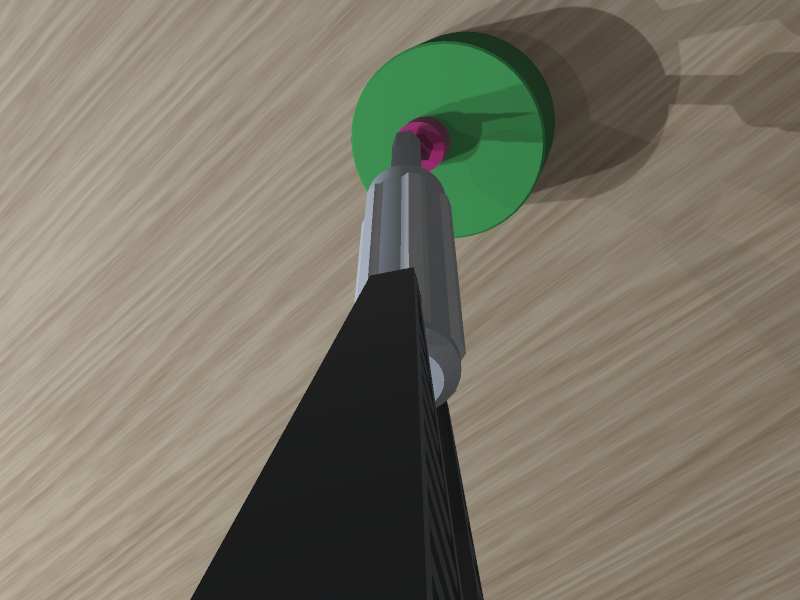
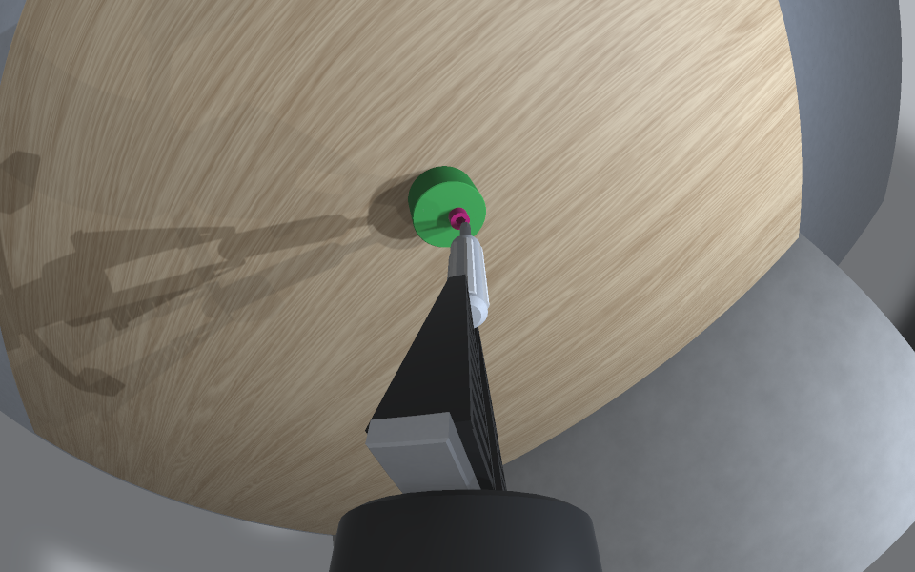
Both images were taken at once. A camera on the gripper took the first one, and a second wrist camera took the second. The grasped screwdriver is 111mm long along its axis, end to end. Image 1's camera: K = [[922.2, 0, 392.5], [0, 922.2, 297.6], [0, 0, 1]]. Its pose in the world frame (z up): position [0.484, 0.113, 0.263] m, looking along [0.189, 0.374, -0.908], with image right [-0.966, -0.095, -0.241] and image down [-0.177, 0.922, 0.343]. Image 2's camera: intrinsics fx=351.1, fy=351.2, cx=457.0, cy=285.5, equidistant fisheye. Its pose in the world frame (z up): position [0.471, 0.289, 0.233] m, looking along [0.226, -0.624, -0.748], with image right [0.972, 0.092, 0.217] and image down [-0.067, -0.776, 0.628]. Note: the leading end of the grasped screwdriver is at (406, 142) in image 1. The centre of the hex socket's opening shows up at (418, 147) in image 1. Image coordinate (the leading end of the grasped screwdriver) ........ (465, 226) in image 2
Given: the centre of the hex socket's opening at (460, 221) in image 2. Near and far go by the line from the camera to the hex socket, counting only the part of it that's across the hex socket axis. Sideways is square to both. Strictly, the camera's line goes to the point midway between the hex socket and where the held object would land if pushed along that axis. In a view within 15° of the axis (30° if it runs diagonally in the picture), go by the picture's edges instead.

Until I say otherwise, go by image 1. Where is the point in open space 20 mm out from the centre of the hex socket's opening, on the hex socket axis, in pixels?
(402, 163)
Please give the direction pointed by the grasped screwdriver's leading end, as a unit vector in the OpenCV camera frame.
[0.01, -0.51, 0.86]
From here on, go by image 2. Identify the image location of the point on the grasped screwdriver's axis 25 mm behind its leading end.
(465, 239)
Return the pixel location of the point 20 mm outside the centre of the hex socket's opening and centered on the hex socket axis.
(466, 235)
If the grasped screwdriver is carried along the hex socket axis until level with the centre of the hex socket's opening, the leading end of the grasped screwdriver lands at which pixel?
(463, 223)
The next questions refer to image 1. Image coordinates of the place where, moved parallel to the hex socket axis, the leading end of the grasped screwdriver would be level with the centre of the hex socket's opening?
(409, 139)
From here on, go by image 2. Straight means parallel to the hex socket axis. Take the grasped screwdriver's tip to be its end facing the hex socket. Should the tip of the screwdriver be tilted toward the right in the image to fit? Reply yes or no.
no
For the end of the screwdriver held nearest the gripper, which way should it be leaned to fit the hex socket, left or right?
right
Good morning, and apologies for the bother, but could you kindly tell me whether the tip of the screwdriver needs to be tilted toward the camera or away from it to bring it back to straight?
Toward
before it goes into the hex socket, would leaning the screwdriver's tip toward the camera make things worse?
no
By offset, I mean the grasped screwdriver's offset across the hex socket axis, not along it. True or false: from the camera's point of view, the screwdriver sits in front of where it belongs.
False
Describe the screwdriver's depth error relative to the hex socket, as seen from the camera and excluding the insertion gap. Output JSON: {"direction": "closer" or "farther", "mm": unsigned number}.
{"direction": "farther", "mm": 3}
